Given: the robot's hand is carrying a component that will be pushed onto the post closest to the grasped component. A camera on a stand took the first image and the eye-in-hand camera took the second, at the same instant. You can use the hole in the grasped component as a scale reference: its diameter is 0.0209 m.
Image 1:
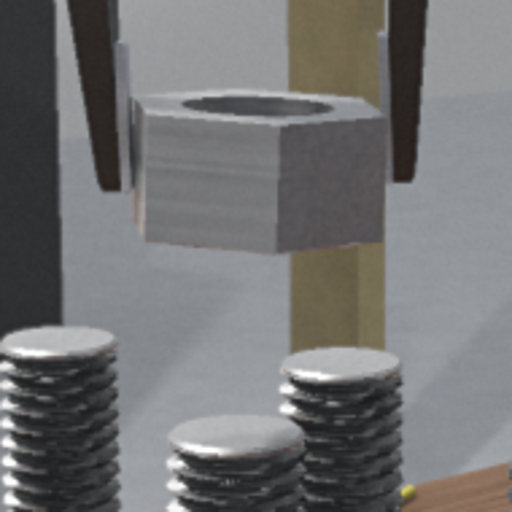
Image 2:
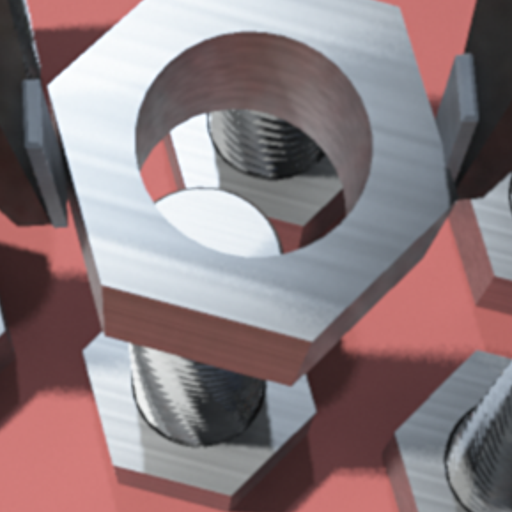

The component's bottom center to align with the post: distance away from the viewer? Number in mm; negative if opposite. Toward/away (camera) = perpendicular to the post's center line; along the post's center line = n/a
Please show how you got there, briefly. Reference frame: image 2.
Image 2: bottom at [240, 209], post at [203, 262]
Image 1: bottom at [254, 229], post at [236, 431]
Let g be the gap along the axis, d the offset away from image 2's camera, and s the offset to the right in image 2
s ≈ 3.6 mm
In image 2 it looks 5.3 mm out along the axis: 0.31 g + 0.95 d - 0.03 s = 5.3
In image 1 it looks 27.4 mm out along the axis: 0.97 g + 0.26 d - 0.05 s = 27.4
Solving: g = 29.5 mm, d = -3.9 mm
Answer: 3.9
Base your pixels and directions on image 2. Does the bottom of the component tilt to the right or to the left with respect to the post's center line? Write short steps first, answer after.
Bottom at [240, 209]
10 mm back along its center line: [248, 171]
If it were straight, that would be at [243, 172]
The difference has a component of 4.2 px to the right
At about 10.95 px/mm, that's 4.2 / 10.95 = 0.4 mm
Its top leans asin(0.4 / 10) = 2° that way, so its bottom points to the left
Answer: Left
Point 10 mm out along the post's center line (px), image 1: [235, 362]
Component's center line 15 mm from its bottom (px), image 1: [257, 120]
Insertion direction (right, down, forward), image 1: [0.00, 0.98, 0.17]
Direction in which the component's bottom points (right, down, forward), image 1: [-0.04, 0.98, 0.17]
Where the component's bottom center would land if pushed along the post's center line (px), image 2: [231, 296]
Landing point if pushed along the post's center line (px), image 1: [256, 439]
